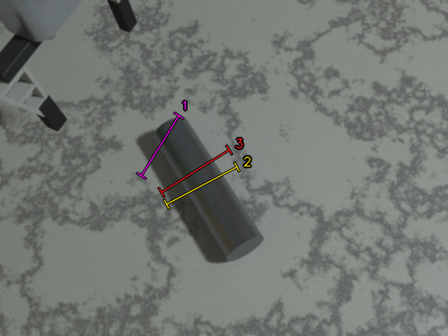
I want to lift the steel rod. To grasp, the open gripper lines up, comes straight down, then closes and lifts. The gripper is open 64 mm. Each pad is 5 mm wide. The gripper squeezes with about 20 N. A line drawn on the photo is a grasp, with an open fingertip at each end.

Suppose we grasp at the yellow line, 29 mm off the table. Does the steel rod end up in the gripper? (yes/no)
no
